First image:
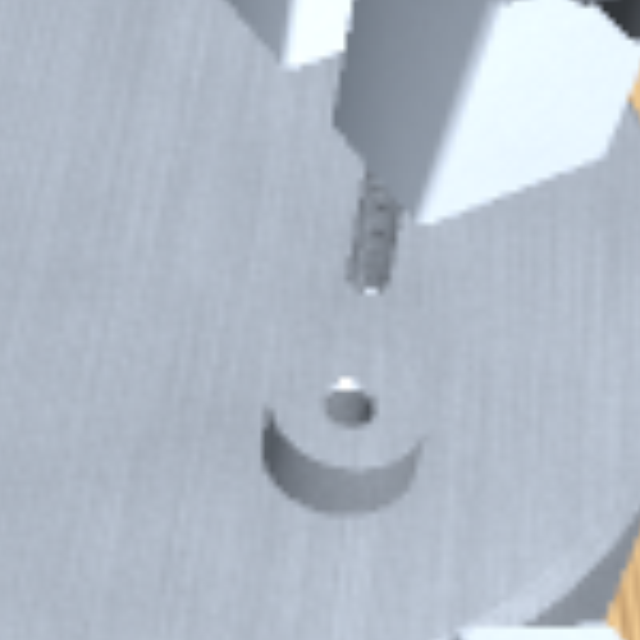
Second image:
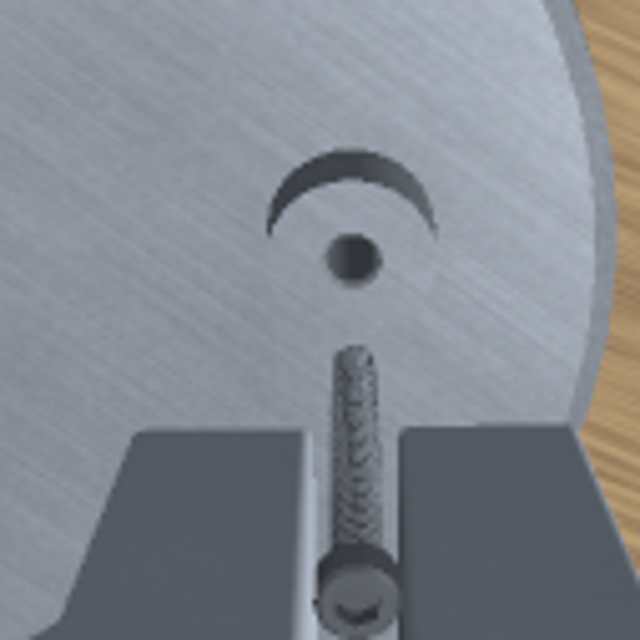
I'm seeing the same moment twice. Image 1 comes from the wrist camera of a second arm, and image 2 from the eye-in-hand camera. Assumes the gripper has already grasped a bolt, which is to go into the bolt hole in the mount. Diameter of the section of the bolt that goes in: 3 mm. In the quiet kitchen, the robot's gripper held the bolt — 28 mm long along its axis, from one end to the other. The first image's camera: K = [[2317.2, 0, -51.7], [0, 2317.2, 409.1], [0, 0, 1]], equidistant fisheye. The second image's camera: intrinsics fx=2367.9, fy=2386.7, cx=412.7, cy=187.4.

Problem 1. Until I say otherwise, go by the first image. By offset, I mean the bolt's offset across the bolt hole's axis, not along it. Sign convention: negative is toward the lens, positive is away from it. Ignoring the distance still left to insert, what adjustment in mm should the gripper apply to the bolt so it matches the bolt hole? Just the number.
0.6
